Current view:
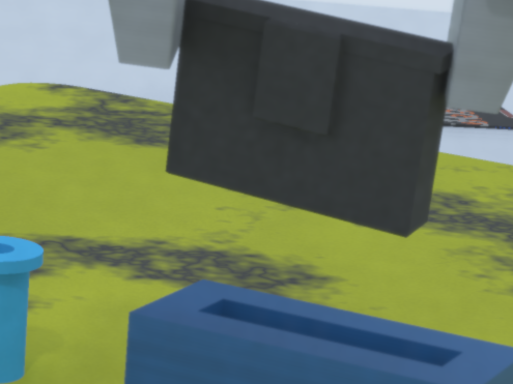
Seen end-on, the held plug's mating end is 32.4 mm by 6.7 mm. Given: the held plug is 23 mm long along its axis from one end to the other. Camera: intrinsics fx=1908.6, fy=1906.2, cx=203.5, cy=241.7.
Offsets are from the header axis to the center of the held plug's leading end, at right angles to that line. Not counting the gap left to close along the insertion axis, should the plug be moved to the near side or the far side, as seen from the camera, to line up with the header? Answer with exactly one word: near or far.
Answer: near

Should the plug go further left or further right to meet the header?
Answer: right

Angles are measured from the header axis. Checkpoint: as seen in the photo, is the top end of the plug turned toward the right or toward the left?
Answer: right

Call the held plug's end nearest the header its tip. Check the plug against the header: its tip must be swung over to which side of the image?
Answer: Right

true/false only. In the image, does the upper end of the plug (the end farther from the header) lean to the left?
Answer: false

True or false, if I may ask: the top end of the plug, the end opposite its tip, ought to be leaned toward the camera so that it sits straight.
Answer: False

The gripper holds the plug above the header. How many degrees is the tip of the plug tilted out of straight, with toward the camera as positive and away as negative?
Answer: -6°

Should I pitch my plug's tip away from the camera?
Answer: No.

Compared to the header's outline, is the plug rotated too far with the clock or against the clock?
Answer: against

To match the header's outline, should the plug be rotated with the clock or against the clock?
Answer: with

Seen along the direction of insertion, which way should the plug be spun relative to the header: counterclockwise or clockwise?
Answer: It should be spun clockwise.

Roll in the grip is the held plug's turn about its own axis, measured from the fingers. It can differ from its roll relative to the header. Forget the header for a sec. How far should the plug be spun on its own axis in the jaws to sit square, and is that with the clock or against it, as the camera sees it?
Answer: 21 degrees against the clock

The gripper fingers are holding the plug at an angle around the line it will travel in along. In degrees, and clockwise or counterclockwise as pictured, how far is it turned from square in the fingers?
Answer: 21 degrees, clockwise

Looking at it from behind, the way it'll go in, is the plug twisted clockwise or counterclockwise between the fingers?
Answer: clockwise
